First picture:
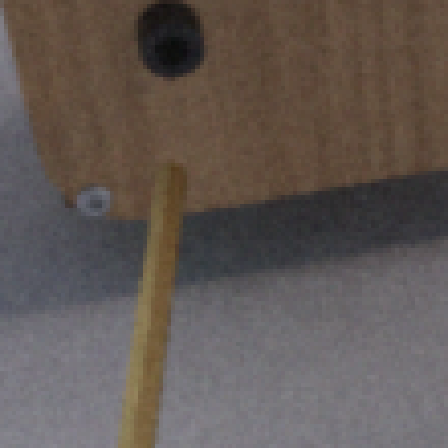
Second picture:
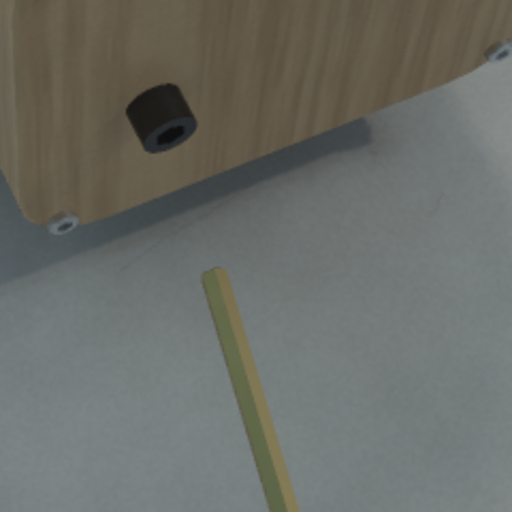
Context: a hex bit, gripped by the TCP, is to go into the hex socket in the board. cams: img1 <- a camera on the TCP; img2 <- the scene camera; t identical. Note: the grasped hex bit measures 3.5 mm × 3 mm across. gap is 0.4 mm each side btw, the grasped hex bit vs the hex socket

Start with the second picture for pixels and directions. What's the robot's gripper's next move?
Tilt the hex bit's tail end 10° to the right and 3° further from the camera, pivoting on its tip. Shift the hex bit 3.2 mm to the right and 3.0 mm nearer to the camera. Then push it straight in.

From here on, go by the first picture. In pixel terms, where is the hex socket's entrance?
(172, 51)

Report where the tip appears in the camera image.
(172, 172)

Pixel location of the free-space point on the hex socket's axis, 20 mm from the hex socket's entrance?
(192, 156)

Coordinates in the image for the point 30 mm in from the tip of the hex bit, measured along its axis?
(146, 369)

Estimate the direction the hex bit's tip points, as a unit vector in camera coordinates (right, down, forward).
[-0.02, -0.64, 0.77]

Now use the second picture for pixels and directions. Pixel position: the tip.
(213, 273)

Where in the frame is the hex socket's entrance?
(170, 135)

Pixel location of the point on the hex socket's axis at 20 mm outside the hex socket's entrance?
(243, 272)

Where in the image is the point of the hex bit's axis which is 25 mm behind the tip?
(271, 467)

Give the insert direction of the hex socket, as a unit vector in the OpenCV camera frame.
[-0.40, -0.79, 0.46]

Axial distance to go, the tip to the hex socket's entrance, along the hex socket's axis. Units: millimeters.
17.2 mm

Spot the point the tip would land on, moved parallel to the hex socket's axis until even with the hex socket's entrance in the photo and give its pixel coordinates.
(152, 156)

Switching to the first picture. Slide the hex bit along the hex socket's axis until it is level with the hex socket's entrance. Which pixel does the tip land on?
(157, 82)

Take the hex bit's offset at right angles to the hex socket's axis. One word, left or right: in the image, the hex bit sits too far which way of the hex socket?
left

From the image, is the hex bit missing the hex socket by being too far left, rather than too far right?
Yes
